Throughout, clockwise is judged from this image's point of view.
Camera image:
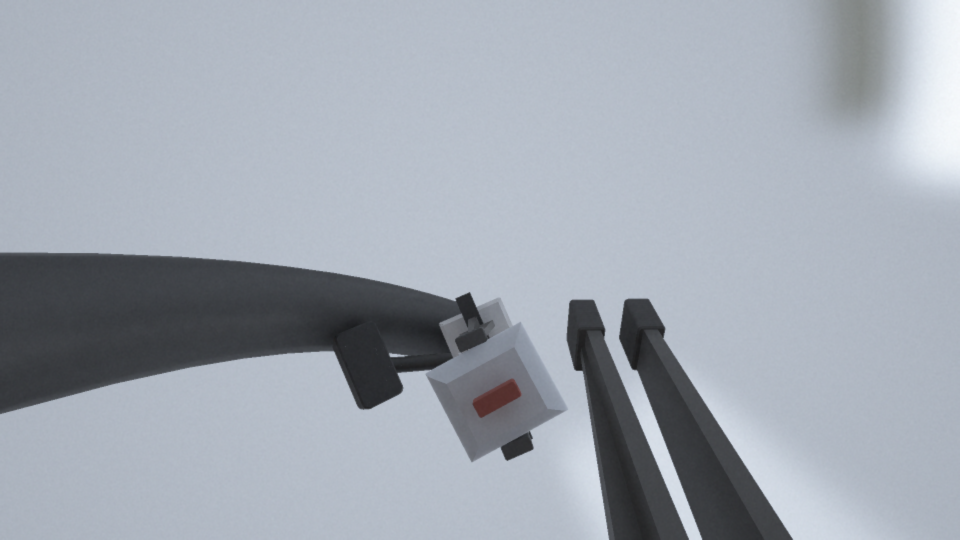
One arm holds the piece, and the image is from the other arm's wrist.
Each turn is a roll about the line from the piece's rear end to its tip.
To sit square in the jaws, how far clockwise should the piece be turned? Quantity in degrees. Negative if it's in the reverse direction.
5
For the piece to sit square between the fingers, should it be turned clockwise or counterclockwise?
Clockwise
